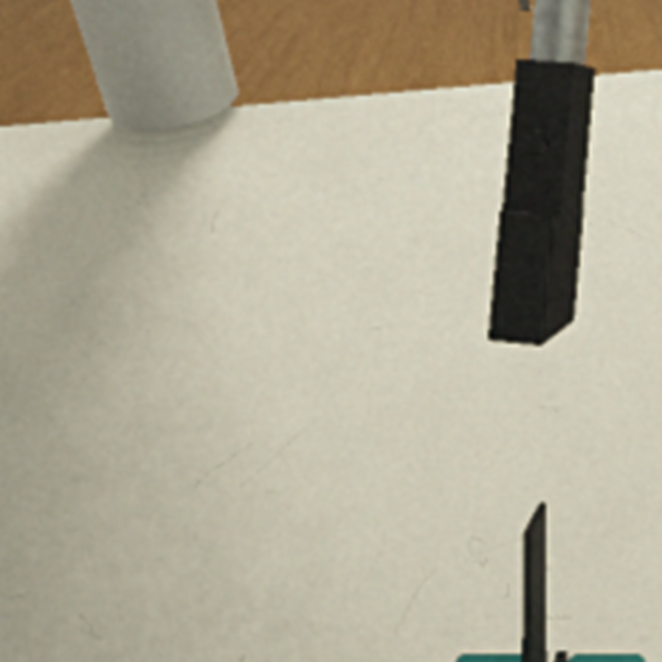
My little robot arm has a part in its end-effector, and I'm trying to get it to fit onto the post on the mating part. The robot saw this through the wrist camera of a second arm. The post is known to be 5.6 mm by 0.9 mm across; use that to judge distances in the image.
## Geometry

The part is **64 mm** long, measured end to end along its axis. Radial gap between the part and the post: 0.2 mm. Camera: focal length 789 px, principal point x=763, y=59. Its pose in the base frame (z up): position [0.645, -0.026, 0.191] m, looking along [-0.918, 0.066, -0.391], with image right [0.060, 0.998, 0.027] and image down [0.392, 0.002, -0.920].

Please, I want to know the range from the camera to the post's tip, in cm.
8.9 cm
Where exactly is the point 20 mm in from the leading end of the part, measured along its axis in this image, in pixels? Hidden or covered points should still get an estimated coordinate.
x=548, y=159
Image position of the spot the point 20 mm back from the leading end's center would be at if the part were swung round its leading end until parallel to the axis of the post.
x=534, y=159
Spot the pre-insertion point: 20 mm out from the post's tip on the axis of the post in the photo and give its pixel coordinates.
x=536, y=302
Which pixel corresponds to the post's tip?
x=535, y=516
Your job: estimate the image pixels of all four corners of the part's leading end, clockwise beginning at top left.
x=485, y=341, x=524, y=317, x=575, y=322, x=543, y=347
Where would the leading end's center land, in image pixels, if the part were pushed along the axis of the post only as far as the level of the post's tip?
x=532, y=434
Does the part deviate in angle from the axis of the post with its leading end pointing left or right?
Left
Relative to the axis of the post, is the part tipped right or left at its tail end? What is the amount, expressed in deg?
Right, 5°
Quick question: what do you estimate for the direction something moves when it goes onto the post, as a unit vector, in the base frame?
[0.41, 0.00, -0.91]
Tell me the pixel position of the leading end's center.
x=533, y=331
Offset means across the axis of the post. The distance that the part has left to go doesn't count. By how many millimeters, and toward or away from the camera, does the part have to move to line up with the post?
17.9 mm toward the camera.
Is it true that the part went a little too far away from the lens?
Yes
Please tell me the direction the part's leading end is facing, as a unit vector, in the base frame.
[0.46, -0.07, -0.89]
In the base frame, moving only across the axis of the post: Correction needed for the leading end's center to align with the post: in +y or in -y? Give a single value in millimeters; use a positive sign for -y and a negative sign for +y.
-4.1
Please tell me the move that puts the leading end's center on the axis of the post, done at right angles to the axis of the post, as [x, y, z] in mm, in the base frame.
[15.9, 4.1, 7.2]
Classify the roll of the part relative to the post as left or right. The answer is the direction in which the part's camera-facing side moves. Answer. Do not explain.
Left
